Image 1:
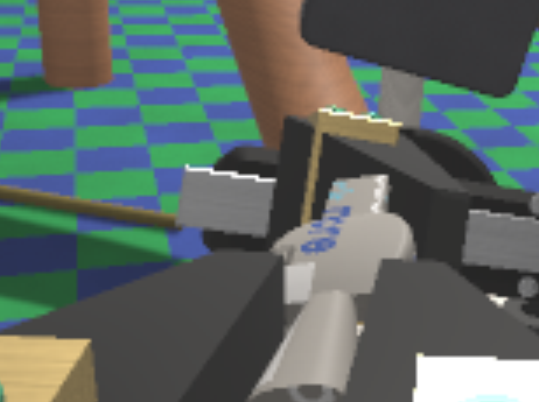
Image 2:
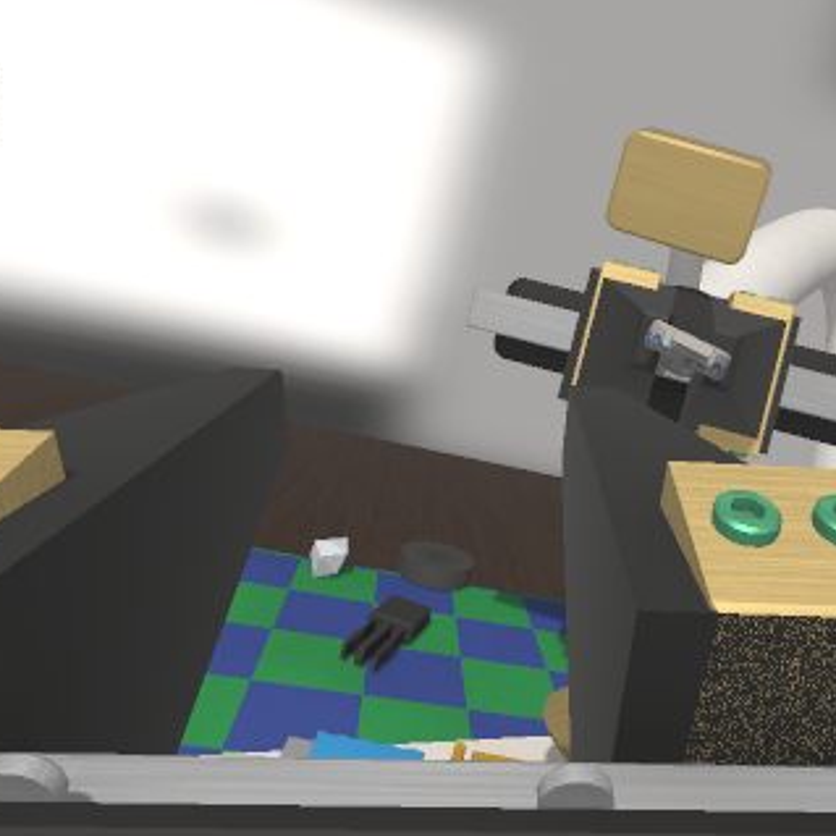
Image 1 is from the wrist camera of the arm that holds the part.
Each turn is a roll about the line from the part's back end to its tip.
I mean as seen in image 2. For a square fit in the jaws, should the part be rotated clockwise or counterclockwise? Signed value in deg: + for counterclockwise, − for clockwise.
12
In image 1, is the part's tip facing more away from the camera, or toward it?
away
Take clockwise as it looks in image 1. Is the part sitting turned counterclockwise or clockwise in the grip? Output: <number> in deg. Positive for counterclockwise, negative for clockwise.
12
